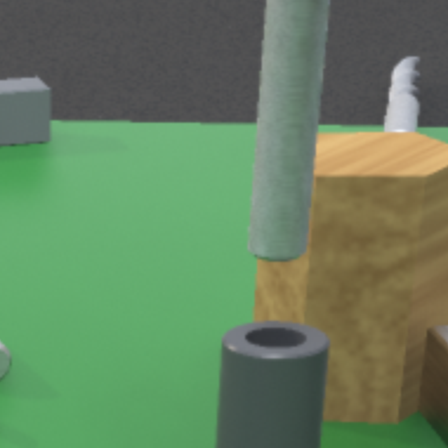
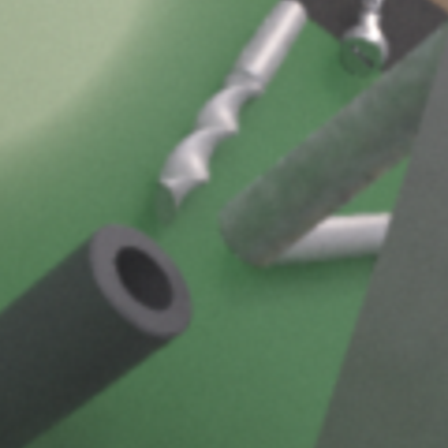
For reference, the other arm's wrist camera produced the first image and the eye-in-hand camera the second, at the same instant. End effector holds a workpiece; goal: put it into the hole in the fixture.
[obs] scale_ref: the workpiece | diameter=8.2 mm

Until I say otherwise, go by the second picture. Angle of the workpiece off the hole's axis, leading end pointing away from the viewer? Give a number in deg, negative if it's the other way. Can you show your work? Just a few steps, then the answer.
If it were straight, the workpiece would be seen about 60° from end-on
It's seen about 60° from end-on
Its back end leans 60 - 60 = 0°
Answer: 0

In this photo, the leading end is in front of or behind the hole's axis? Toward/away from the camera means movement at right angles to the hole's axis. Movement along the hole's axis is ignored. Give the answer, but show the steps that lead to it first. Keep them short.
The second picture: leading end at (240, 239), hole at (144, 278)
The first picture: leading end at (276, 254), hole at (275, 337)
Let g be the gap along the axis, d the offset away from the second picture's camera, and s the offset downward in the second picture
s ≈ 3.2 mm
In the second picture it looks 11.1 mm out along the axis: 0.83 g + 0.56 d - 0.01 s = 11.1
In the first picture it looks -0.8 mm across the axis (right is positive): -0.75 d + 0.66 s = -0.8
Solving: g = 10.8 mm, d = 3.9 mm
Answer: behind
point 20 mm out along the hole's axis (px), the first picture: (286, 201)
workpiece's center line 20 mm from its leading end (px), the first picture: (288, 115)
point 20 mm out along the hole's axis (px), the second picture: (267, 180)
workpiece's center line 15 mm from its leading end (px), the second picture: (336, 163)
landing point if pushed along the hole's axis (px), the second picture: (176, 289)
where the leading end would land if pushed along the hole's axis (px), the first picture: (271, 326)
